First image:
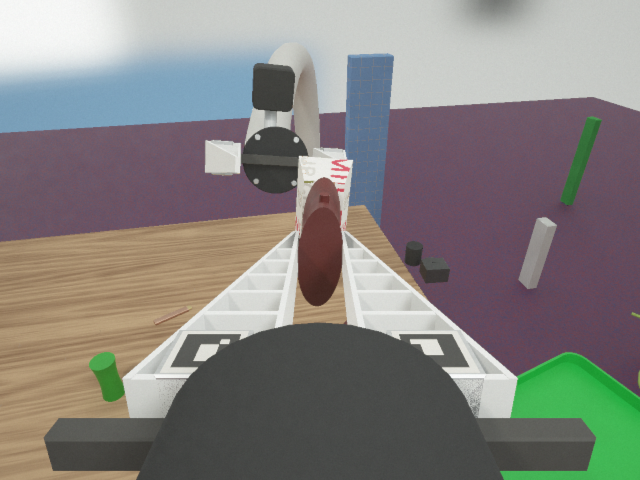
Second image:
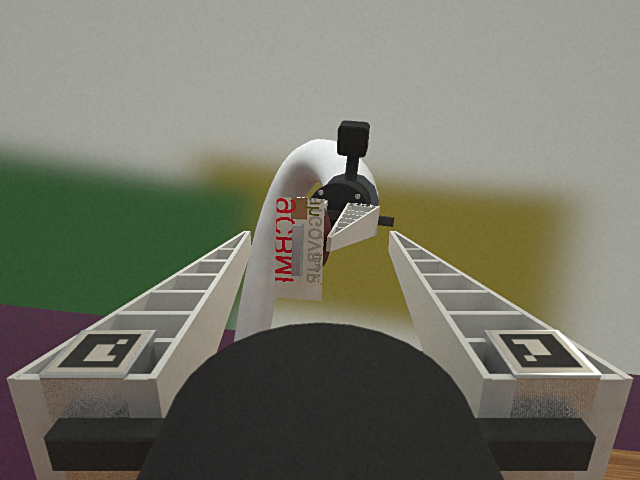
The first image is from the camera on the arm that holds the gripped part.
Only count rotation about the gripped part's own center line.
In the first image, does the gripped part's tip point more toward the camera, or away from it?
away
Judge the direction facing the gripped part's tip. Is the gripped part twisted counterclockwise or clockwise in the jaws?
counterclockwise
